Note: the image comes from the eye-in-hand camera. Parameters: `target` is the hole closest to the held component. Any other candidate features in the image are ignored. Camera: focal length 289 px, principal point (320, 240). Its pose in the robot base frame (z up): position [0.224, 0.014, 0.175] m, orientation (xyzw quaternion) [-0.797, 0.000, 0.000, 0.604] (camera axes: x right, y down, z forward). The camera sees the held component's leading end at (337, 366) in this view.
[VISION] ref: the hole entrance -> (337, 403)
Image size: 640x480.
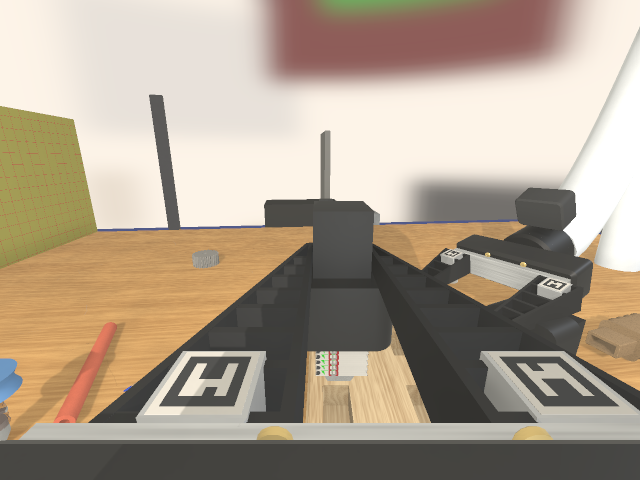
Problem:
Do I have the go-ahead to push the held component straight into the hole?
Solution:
Yes. It's lined up and straight, so slide it straight in.
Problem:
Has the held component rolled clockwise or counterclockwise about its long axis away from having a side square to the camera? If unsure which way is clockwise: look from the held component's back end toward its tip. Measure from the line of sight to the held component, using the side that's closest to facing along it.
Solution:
Counterclockwise
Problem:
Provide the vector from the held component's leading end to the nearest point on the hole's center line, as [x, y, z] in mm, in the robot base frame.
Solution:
[0.0, 0.0, 0.0]
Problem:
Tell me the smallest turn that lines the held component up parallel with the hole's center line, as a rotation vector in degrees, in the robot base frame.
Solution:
[0, 0, 0]
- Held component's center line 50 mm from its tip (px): (339, 292)
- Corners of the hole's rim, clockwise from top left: (322, 384), (348, 384), (353, 425), (323, 425)
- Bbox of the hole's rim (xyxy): [322, 384, 353, 425]
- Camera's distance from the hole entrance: 21.5 cm
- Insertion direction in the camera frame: [0.00, 0.96, 0.27]
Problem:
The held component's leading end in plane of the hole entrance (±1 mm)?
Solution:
No
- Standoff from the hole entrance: 28.6 mm
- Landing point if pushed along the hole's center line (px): (337, 403)
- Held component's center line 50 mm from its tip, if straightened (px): (339, 292)
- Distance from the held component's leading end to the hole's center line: 0.0 mm
